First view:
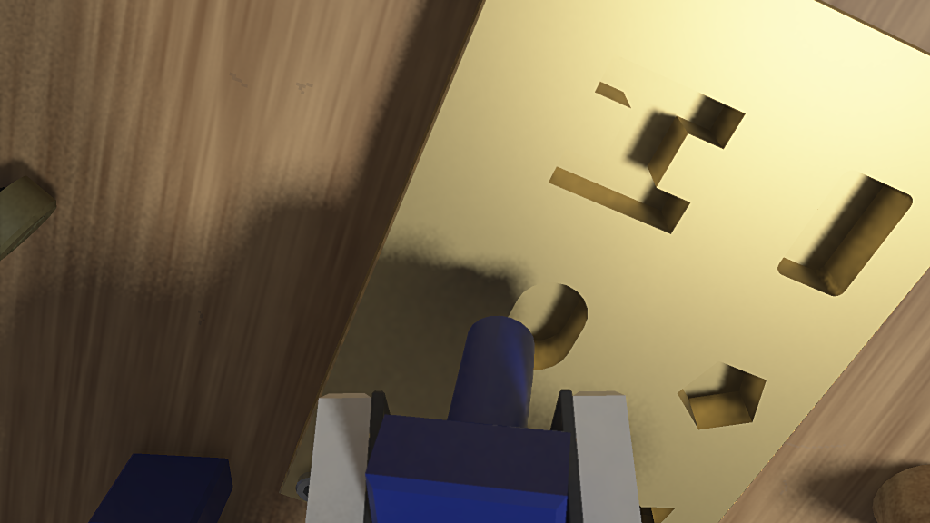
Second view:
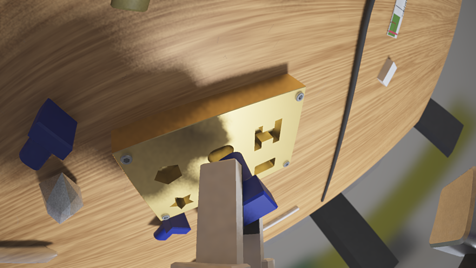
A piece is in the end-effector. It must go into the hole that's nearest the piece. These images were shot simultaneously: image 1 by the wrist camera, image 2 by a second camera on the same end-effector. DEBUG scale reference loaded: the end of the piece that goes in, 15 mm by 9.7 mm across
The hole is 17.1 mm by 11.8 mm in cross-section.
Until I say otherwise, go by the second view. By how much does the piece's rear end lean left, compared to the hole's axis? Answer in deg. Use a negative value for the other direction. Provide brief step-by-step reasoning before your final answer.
Leading end at (229, 160)
30 mm back along its center line: (249, 208)
If it were straight, that would be at (258, 206)
The difference has a component of 8.7 px left
At about 2.25 px/mm, that's 8.7 / 2.25 = 3.9 mm
Its rear end leans asin(3.9 / 30) = 7° that way, so its leading end points right
So: 7
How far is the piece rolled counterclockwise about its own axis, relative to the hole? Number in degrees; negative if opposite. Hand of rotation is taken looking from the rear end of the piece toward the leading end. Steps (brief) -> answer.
Across its leading end, its midline runs from (217, 168) to (241, 153)
Matched to the hole, that would run from (215, 164) to (242, 157)
So it's rolled about 24° counterclockwise
So: 24
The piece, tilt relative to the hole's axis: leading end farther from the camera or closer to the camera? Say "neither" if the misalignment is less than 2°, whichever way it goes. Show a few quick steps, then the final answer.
If it were straight, the piece would be seen about 54° from end-on
It's seen about 50° from end-on
Its rear end leans 54 - 50 = 4° closer to the camera, so its leading end points farther from the camera
So: farther
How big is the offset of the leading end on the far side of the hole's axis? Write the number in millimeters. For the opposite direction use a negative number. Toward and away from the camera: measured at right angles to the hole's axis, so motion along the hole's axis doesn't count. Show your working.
The second view: leading end at (229, 160), hole at (221, 154)
The first view: leading end at (500, 356), hole at (543, 327)
Let g be the gap along the axis, d the offset away from the second view's camera, and s the offset to the right in the second view
s ≈ 2.0 mm
In the second view it looks 5.3 mm out along the axis: 0.78 g + 0.62 d - 0.01 s = 5.3
In the first view it looks -6.4 mm across the axis (right is positive): 0.98 d + 0.22 s = -6.4
Solving: g = 12.4 mm, d = -7.0 mm
So: -7.0
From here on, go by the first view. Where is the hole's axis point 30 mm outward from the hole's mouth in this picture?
(550, 458)
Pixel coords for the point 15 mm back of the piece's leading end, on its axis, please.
(486, 434)
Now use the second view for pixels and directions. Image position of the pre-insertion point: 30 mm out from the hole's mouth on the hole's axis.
(245, 193)
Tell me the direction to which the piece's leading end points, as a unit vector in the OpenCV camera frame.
[-0.31, -0.61, 0.73]
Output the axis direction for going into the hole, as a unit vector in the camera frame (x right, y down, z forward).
[-0.45, -0.60, 0.67]
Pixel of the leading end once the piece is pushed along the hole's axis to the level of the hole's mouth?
(219, 145)
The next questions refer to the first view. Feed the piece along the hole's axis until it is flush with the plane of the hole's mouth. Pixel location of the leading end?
(501, 310)
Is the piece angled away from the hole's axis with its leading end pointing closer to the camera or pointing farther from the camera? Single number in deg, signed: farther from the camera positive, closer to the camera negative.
-7
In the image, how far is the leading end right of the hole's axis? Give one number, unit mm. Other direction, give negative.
-6.5
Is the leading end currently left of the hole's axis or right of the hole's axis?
left
